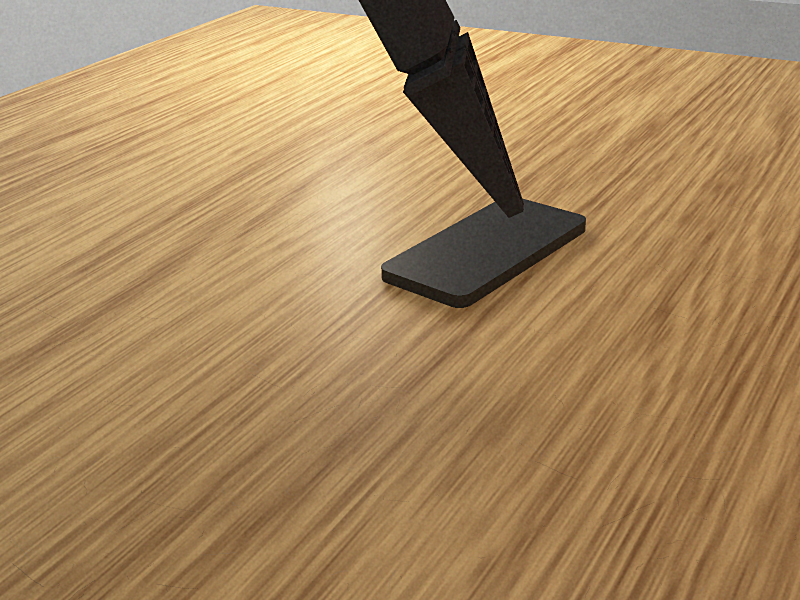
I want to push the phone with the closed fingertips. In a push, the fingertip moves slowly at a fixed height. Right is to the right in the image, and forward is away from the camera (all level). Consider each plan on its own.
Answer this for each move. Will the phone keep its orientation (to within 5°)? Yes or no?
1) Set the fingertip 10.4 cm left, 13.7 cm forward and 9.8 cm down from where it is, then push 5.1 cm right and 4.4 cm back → No
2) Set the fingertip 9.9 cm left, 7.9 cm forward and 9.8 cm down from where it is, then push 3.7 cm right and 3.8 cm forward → Yes
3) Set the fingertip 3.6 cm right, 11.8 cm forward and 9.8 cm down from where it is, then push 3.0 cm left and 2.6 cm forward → Yes
